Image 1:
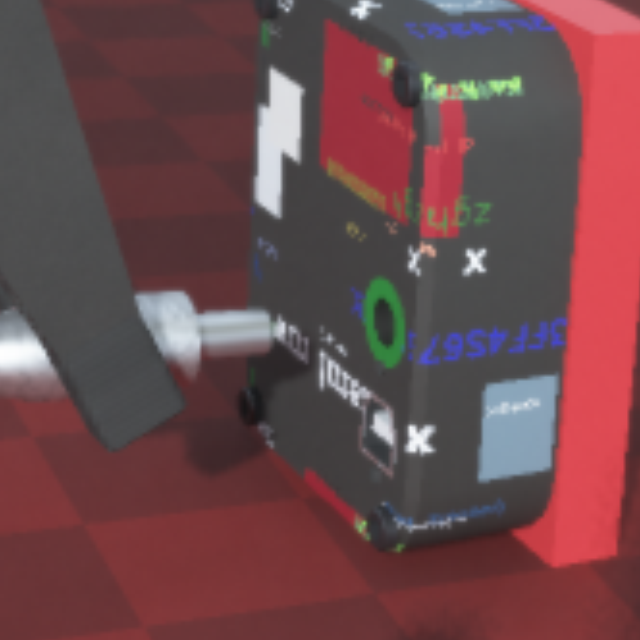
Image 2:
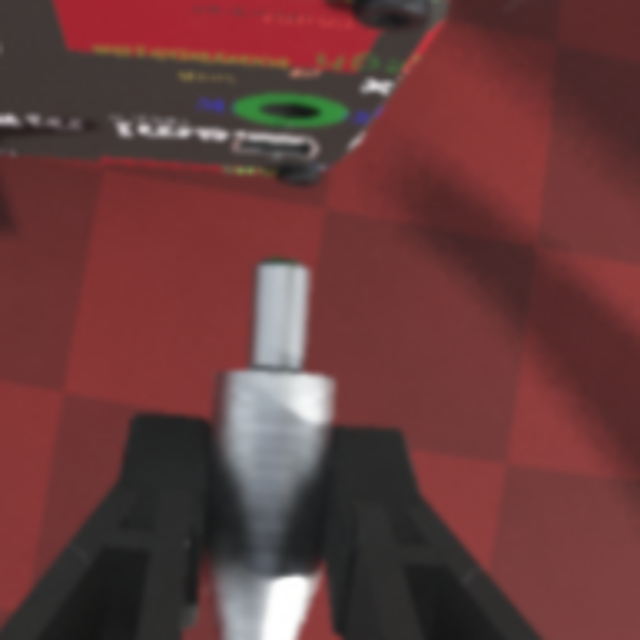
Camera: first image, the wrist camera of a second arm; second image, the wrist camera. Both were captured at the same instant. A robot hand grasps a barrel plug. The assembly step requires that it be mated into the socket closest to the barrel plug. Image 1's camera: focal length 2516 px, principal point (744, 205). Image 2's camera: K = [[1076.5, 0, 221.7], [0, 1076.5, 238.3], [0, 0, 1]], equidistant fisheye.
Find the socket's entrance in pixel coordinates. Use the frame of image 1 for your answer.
(384, 322)
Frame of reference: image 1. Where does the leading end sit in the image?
(269, 330)
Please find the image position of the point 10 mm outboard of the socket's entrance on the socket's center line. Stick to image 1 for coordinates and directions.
(309, 332)
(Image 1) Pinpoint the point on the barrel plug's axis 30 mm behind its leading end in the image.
(21, 353)
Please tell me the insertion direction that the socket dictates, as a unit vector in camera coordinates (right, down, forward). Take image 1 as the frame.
[0.83, -0.09, 0.55]
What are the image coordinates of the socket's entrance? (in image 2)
(289, 110)
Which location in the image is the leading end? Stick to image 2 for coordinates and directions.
(282, 261)
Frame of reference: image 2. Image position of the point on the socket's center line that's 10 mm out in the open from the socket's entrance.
(284, 210)
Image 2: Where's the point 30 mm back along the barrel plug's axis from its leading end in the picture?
(260, 577)
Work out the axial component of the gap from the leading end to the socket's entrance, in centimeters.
1.51 cm
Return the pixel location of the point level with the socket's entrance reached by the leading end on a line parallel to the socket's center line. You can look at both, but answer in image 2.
(291, 108)
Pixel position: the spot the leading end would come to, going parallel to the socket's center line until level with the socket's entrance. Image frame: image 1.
(385, 315)
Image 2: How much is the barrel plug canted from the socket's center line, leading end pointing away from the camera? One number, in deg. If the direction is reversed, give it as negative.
2.0
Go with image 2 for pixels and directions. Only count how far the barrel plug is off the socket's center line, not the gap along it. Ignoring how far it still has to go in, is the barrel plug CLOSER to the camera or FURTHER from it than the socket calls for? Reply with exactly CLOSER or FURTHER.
CLOSER
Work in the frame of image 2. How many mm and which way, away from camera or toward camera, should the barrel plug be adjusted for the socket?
1.0 mm away from the camera.
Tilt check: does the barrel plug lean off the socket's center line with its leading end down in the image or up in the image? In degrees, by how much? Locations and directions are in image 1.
down, 1.9°
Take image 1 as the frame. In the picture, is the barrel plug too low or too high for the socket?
It's too high in the picture.
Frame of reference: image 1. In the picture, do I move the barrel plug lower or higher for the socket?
Move it lower in the picture.
